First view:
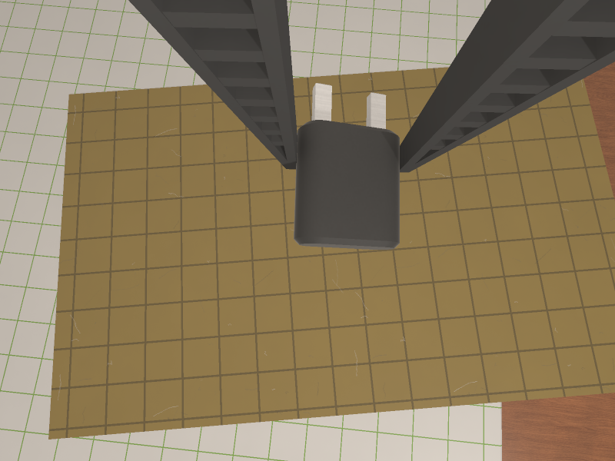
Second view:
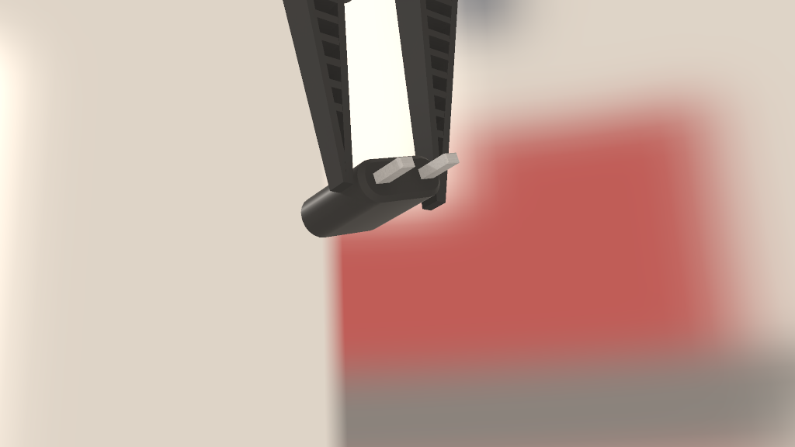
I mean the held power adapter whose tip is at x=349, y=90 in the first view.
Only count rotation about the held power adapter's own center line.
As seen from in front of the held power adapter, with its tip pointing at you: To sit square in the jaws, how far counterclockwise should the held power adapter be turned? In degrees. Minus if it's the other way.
-15
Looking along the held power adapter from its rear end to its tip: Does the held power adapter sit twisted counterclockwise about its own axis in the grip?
No
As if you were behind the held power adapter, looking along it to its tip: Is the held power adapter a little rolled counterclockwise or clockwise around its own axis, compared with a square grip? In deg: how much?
Clockwise, 15°
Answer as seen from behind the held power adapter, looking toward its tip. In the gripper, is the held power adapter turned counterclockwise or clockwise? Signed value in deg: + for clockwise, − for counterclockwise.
15
